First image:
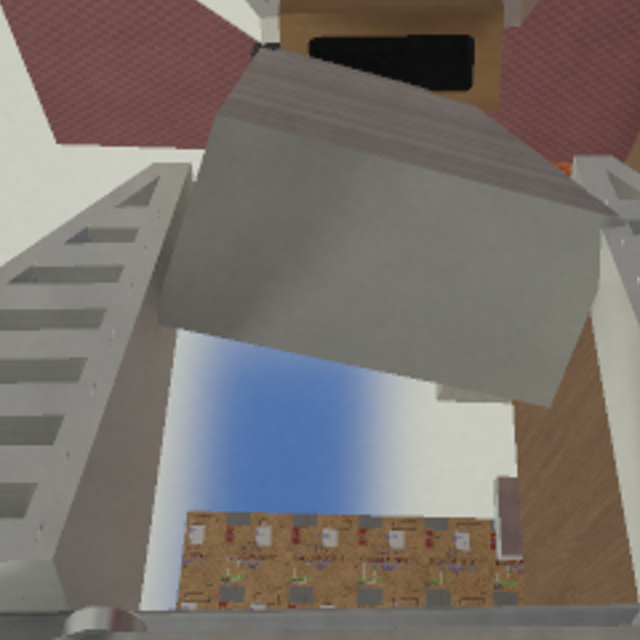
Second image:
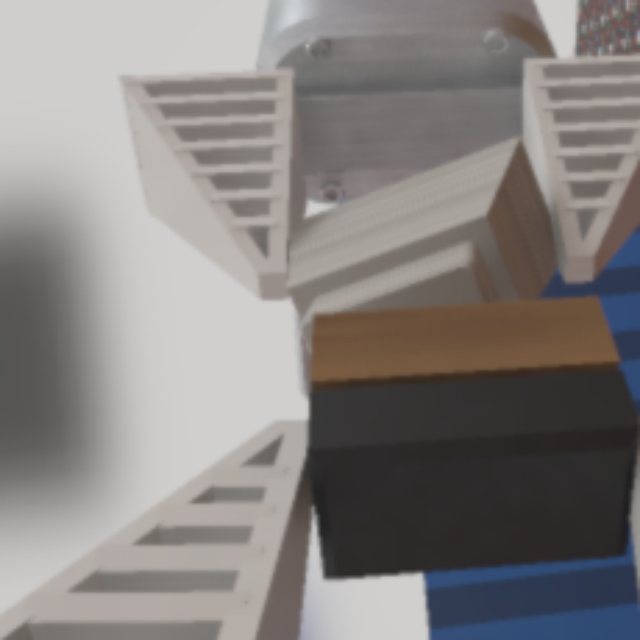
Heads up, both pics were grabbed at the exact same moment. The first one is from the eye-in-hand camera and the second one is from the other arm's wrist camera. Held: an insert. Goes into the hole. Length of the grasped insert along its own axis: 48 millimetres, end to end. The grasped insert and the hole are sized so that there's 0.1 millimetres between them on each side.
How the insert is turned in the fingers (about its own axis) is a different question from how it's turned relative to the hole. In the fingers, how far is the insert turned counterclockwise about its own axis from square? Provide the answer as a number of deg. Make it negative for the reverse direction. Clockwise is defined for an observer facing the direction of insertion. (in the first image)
-19

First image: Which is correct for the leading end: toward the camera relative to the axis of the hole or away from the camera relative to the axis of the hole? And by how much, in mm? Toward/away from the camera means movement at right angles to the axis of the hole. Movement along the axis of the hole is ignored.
Toward, 1 mm

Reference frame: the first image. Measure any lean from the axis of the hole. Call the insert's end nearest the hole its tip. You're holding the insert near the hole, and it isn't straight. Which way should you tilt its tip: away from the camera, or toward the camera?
toward

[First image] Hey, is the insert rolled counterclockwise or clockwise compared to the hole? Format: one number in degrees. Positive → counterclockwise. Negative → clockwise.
-21

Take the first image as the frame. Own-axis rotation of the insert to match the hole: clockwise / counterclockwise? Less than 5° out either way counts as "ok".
Counterclockwise

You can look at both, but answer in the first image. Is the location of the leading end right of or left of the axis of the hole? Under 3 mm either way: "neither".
Left
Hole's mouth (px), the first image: (391,64)
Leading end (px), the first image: (343,101)
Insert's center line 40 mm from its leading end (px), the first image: (383,234)
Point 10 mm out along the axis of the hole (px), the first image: (393,106)
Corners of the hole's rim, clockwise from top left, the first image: (307,36), (475,34), (472,91), (311,94)
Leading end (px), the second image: (397,329)
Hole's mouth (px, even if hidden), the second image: (458,368)
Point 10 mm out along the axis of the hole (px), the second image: (451,319)
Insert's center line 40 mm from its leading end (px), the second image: (424,250)
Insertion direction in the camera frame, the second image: [0.10, 0.56, -0.82]
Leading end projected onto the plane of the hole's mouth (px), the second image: (400,377)
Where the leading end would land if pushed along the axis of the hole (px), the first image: (345,61)
